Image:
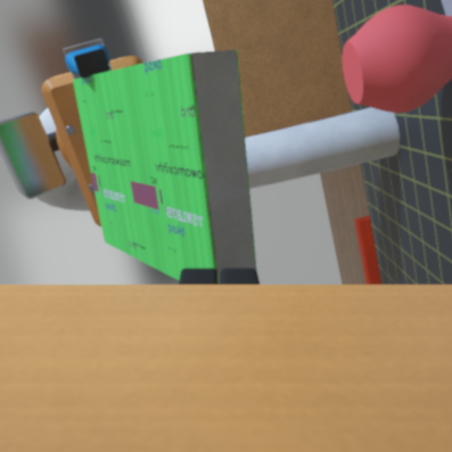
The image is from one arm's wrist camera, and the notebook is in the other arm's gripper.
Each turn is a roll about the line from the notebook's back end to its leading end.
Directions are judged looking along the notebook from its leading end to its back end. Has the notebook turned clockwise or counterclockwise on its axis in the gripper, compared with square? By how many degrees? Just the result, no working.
11° clockwise
